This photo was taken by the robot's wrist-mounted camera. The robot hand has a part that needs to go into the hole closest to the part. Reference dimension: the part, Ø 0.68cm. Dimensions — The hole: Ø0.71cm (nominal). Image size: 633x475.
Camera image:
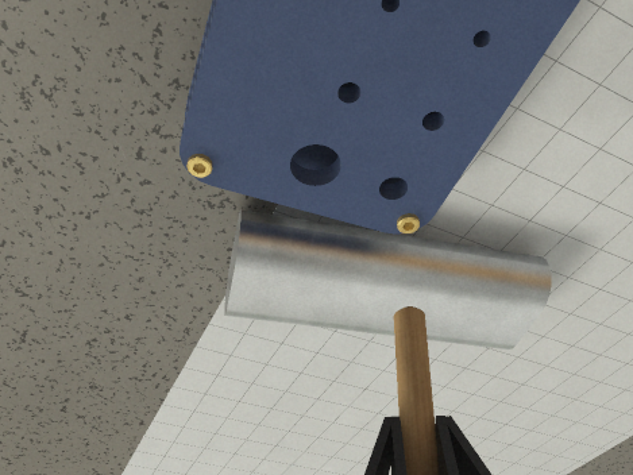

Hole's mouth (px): (393, 188)
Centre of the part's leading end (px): (409, 312)
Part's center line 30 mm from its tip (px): (418, 438)
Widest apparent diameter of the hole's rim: 29 px
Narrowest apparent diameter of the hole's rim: 22 px
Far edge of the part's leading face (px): (410, 318)
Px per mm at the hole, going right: 4.1
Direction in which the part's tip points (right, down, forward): [0.01, -0.81, 0.59]
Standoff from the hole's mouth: 35 mm
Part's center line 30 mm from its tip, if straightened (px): (427, 434)
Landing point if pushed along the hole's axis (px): (392, 204)
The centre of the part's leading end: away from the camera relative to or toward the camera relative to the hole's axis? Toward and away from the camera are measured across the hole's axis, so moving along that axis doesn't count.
Away
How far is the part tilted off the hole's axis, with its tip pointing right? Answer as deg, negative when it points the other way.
3
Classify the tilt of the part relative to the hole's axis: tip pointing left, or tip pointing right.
Right
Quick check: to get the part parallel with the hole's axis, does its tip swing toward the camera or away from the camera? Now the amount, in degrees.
Away, 2 degrees
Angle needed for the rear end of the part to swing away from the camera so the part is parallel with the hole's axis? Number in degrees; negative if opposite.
-2
